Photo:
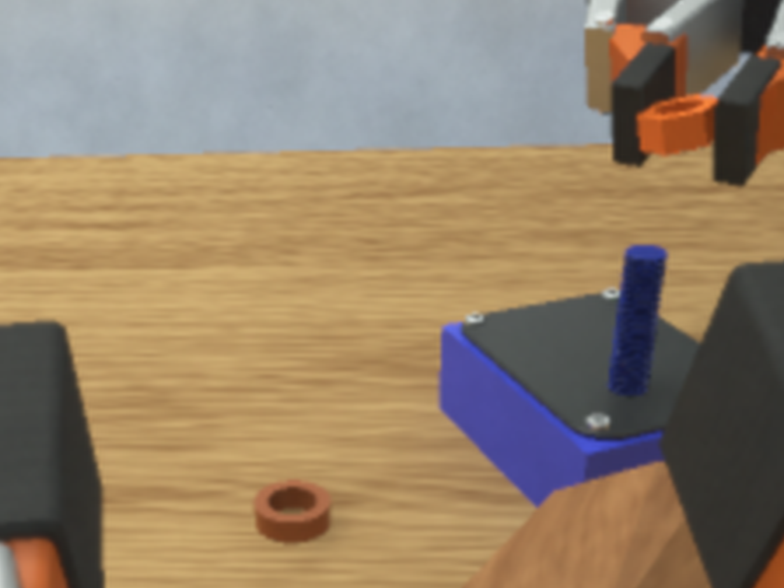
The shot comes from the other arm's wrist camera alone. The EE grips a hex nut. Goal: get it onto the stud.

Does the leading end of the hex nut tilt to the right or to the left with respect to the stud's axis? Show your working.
Leading end at (682,143)
10 mm back along its center line: (678,100)
If it were straight, that would be at (689,99)
The difference has a component of 10.7 px to the left
At about 4.58 px/mm, that's 10.7 / 4.58 = 2.3 mm
Its top leans asin(2.3 / 10) = 13° that way, so its leading end points to the right
So: Right
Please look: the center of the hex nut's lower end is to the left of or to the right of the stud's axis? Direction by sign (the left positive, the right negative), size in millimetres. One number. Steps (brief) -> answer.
Leading end at (682,143), stud at (646,251)
Gap along the axis ≈ 21.4 mm
Pushed straight on, it lands at (670,230)
Its miss has a component of 20.4 px to the right
Scale that way ≈ 4.39 px/mm
Offset = 20.4 / 4.39 = 4.6 mm
So: -4.6
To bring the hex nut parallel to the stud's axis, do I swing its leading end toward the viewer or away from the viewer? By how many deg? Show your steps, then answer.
If it were straight, the hex nut would be seen about 74° from end-on
It's seen about 75° from end-on
Its top leans 75 - 74 = 1° away from the viewer, so its leading end points toward the viewer
So: Away, 1 degree
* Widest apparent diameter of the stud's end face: 43 px
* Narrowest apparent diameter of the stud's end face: 15 px
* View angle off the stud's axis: 69 degrees
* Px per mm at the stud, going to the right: 4.5
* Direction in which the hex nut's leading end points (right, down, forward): [0.27, 0.86, 0.43]
